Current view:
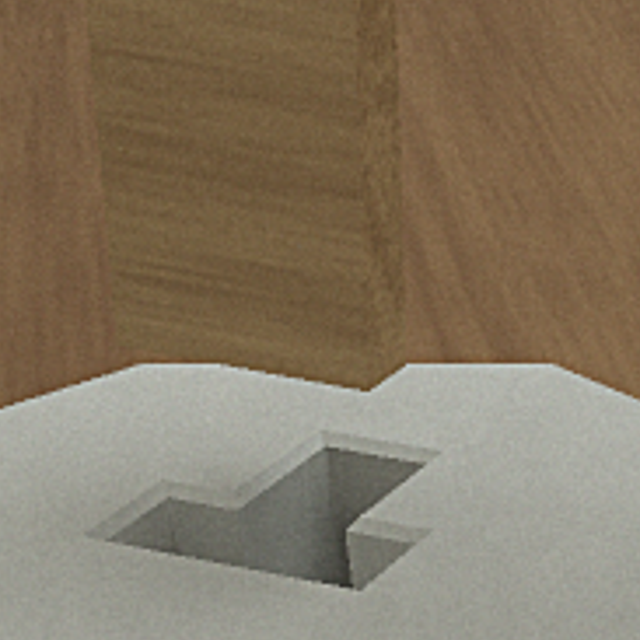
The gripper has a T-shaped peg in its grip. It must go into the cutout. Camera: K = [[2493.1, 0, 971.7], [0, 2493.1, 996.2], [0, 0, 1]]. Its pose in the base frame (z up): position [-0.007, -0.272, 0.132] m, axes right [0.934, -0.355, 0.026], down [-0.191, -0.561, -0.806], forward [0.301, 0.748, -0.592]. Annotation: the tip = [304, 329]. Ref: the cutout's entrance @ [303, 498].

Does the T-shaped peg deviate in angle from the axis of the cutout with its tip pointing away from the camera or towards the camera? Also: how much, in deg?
Towards, 2°

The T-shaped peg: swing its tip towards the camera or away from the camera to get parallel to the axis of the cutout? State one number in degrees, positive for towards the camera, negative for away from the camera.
-2

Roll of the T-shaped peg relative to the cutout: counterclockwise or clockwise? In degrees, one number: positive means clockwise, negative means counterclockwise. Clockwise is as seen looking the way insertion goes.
-5

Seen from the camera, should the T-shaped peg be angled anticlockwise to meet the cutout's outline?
No

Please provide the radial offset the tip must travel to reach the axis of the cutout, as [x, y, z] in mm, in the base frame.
[-1.8, 2.2, 0.0]

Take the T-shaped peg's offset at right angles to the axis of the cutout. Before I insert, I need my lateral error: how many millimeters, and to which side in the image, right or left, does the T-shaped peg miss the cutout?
2.0 mm, right

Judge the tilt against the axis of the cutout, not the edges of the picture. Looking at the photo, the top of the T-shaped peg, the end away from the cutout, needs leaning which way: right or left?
left

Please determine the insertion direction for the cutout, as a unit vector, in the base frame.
[0.00, 0.00, -1.00]

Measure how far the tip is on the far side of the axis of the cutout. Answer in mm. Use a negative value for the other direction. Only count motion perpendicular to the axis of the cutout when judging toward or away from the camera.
-2.0

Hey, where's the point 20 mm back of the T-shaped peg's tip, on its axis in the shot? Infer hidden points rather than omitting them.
[291, 69]

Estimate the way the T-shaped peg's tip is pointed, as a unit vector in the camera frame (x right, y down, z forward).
[-0.10, 0.83, 0.54]

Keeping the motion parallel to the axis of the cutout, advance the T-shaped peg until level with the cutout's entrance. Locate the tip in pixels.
[328, 506]
